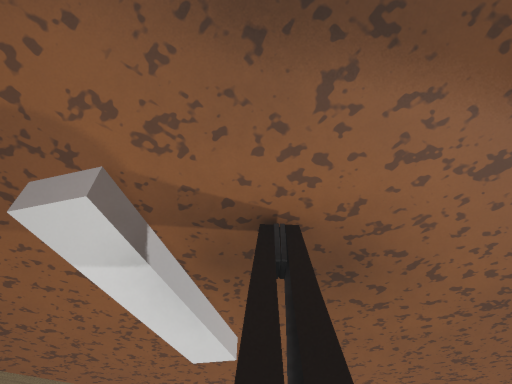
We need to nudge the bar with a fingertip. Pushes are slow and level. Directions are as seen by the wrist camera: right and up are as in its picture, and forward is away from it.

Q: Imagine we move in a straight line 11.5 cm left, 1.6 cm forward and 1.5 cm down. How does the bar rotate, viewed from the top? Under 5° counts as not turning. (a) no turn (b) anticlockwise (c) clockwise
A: b

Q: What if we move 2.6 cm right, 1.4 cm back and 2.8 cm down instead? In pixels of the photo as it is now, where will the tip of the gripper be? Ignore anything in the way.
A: (353, 314)

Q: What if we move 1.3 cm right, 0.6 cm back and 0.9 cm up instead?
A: (312, 211)

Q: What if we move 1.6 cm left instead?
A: (239, 232)
